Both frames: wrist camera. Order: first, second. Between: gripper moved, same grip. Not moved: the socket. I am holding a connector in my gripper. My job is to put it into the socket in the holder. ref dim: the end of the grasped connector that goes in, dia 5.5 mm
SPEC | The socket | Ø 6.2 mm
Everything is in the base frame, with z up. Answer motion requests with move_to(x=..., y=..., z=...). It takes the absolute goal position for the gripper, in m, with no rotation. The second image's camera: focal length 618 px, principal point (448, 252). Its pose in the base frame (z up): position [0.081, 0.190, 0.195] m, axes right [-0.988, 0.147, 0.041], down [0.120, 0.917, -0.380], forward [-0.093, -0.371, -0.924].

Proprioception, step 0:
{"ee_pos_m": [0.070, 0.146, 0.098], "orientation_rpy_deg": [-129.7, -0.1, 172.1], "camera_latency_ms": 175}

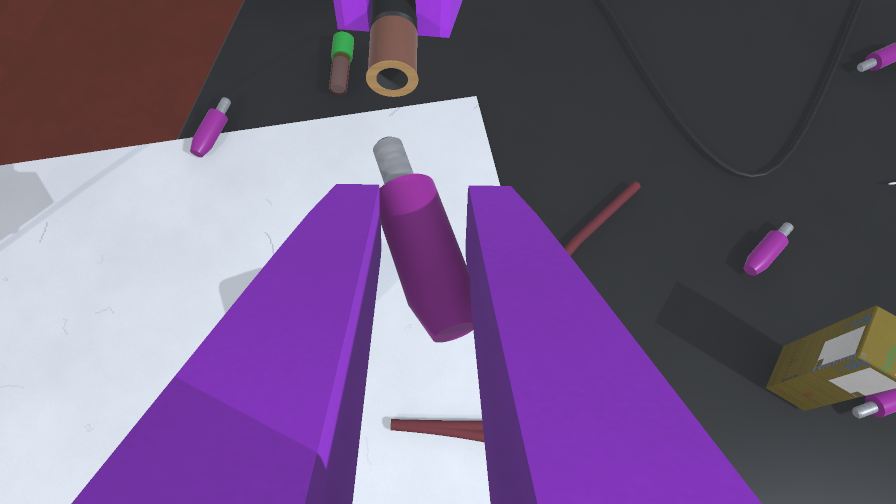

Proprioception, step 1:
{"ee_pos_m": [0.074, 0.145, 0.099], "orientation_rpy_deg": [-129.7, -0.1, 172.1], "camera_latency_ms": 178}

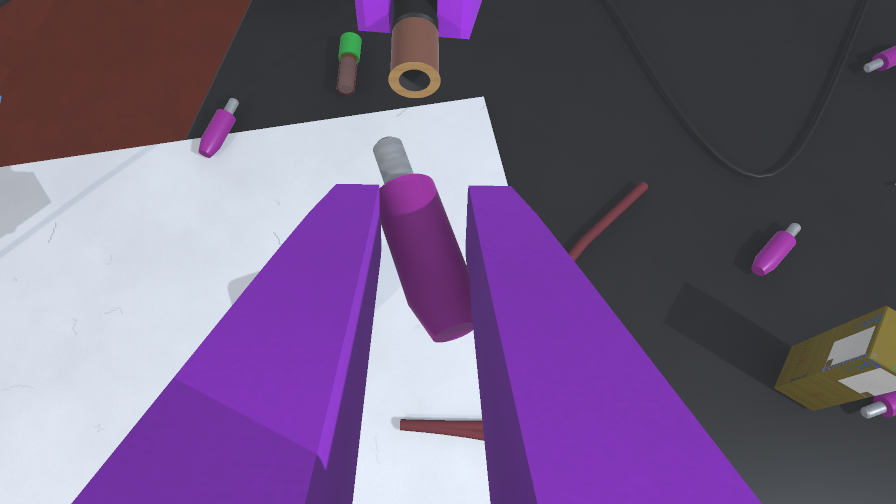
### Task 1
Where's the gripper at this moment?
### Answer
[0.074, 0.145, 0.099]
